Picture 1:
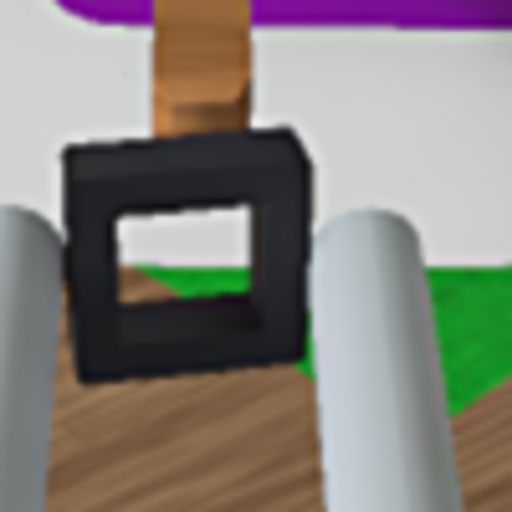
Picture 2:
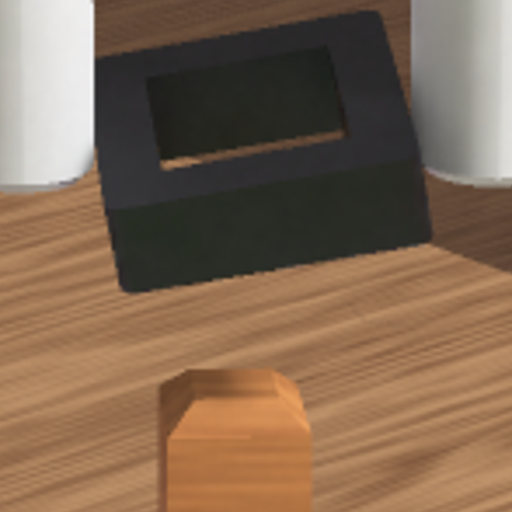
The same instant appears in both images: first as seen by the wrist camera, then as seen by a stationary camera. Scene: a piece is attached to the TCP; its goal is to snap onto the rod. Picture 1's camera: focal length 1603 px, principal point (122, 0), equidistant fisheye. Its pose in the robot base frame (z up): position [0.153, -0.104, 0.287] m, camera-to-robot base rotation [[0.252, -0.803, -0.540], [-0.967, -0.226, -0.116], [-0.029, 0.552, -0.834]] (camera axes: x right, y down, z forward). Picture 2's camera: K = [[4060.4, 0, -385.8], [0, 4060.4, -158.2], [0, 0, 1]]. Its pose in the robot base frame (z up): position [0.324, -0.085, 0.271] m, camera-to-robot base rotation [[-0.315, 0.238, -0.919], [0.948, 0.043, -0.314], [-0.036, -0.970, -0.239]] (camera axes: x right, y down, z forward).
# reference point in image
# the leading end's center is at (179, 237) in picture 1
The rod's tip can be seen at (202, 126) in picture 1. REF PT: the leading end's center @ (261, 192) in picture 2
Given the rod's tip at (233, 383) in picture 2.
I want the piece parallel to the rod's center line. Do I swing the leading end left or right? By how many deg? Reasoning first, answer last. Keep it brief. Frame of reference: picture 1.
Leading end at (179, 237)
10 mm back along its center line: (200, 296)
If it were straight, that would be at (179, 315)
The difference has a component of 21.1 px right
At about 11.87 px/mm, that's 21.1 / 11.87 = 1.8 mm
Its back end leans asin(1.8 / 10) = 10° that way, so its leading end points left
So: Right, 10°
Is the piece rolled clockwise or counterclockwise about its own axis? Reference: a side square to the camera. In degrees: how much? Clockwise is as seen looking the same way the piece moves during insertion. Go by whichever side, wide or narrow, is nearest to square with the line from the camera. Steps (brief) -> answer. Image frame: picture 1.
Across its leading end, its midline runs from (63, 247) to (293, 226)
Square to the camera, that would run from (69, 275) to (289, 198)
So it's rolled about 16° clockwise
So: Clockwise, 16°
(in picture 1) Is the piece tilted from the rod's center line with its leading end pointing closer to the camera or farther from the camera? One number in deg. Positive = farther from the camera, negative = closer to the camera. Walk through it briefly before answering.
Leading end at (179, 237)
10 mm back along its center line: (200, 296)
If it were straight, that would be at (179, 315)
The difference has a component of 16.4 px closer to the camera
At about 8.43 px/mm, that's 16.4 / 8.43 = 1.9 mm
Its back end leans asin(1.9 / 10) = 11° that way, so its leading end points farther from the camera
So: +11
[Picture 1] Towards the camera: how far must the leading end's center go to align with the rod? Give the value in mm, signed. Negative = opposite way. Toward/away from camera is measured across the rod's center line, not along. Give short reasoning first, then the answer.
Picture 1: leading end at (179, 237), rod at (202, 126)
Picture 2: leading end at (261, 192), rod at (233, 383)
Let g be the gap along the axis, d the offset away from picture 1's camera, and s the offset to the right in picture 1
s ≈ -2.2 mm
In picture 1 it looks 9.9 mm out along the axis: 0.62 g + 0.79 d + 0.01 s = 9.9
In picture 2 it looks 13.0 mm out along the axis: 0.93 g + 0.36 d - 0.04 s = 13.0
Solving: g = 13.0 mm, d = 2.4 mm
So: +2.4
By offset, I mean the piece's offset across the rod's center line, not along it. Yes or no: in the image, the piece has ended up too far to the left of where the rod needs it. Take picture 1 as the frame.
Yes
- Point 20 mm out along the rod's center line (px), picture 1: (204, 270)
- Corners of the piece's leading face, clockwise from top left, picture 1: (59, 142), (296, 123), (289, 322), (67, 344)
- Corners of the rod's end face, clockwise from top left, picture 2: (188, 369), (270, 368), (279, 398), (195, 399)
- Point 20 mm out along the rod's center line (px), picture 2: (233, 105)
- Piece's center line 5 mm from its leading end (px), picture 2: (249, 129)
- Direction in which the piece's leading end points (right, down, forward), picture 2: [0.22, 0.88, 0.41]
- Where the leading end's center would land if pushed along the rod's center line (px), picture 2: (260, 369)
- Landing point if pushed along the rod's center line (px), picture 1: (179, 147)
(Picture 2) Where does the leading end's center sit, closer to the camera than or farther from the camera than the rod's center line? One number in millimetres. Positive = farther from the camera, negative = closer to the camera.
+2.8
